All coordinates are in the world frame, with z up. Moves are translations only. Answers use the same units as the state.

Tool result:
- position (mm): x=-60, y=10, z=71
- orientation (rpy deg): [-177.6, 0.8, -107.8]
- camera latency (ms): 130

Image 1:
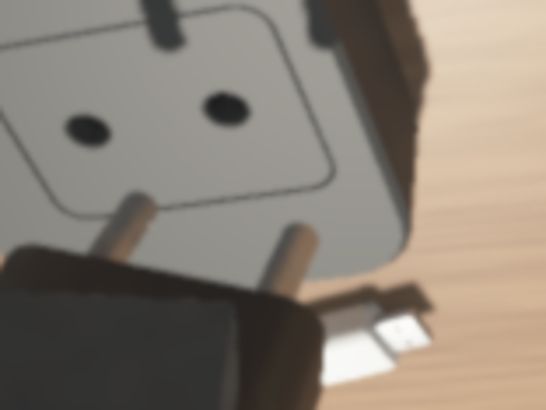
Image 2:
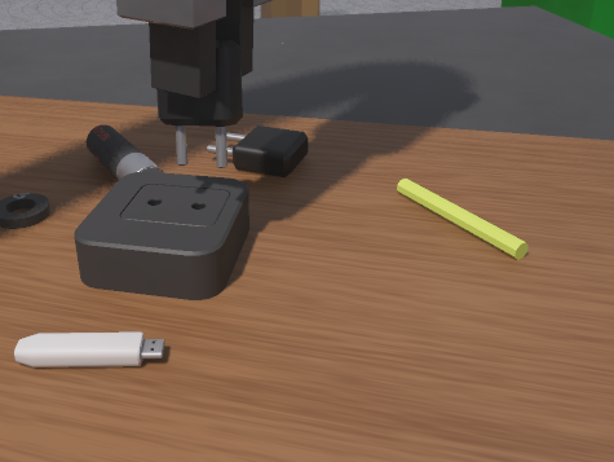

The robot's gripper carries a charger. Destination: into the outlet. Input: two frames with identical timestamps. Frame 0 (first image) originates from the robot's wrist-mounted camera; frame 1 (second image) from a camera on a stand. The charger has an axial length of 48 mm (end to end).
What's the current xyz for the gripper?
x=-60, y=10, z=71

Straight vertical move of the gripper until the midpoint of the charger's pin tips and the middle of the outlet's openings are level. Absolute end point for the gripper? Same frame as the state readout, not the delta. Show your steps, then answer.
Now at x=-60, y=10, z=71
Move by x=0, y=0, z=-18
x: -60 + 0 = -60
y: 10 + 0 = 10
z: 71 - 18 = 53
So: x=-60, y=10, z=53
